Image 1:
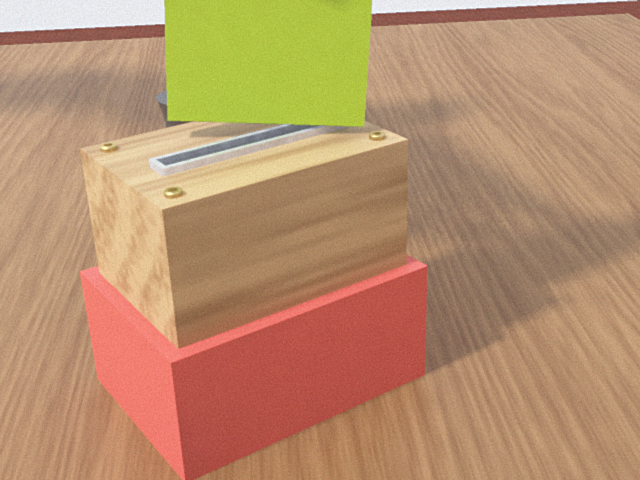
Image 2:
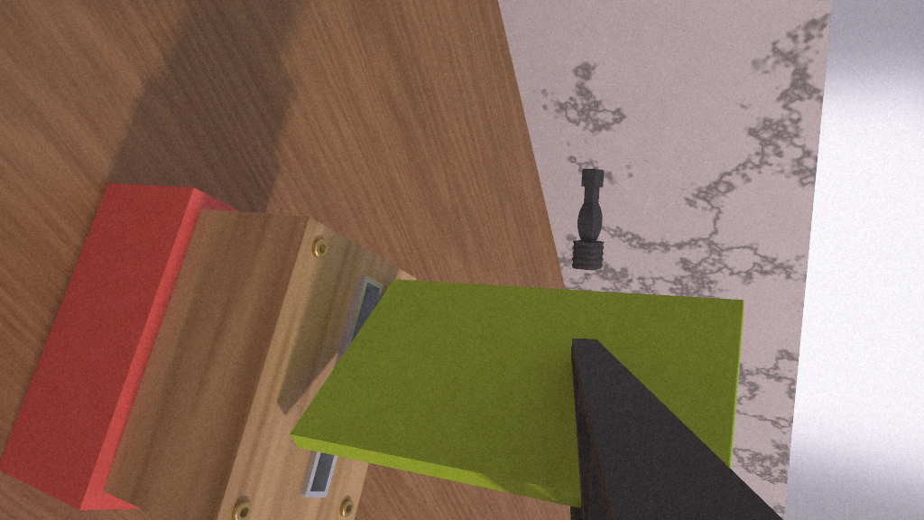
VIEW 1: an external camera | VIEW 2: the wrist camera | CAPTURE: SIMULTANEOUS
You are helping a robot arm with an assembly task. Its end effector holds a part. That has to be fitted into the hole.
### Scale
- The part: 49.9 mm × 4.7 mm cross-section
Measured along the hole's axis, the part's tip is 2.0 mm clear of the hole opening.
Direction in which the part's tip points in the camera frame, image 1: [-0.04, 0.90, 0.44]
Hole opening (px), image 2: [346, 384]
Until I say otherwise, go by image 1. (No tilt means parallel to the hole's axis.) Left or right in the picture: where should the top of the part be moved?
Left
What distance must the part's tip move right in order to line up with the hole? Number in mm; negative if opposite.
-3.9
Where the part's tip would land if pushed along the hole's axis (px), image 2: [344, 353]
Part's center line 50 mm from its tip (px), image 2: [551, 379]
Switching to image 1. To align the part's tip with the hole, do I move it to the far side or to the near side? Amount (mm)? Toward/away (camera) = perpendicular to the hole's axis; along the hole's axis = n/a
Near side, 7.1 mm
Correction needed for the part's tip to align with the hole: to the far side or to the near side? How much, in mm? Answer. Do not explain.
Near side, 7.1 mm
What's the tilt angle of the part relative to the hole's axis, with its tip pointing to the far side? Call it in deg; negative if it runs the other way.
0
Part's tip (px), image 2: [350, 354]
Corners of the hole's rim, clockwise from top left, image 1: [155, 159], [328, 115], [340, 120], [165, 165]
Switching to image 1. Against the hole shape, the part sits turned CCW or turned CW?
CW
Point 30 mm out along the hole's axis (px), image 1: [244, 19]
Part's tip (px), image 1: [266, 121]
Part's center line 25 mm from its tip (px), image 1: [268, 23]
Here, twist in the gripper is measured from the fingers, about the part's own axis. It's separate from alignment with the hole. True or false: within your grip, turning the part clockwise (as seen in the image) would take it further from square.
False
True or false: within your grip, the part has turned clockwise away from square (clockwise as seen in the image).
False
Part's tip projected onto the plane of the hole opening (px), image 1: [267, 128]
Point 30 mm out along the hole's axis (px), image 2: [452, 409]
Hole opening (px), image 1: [252, 139]
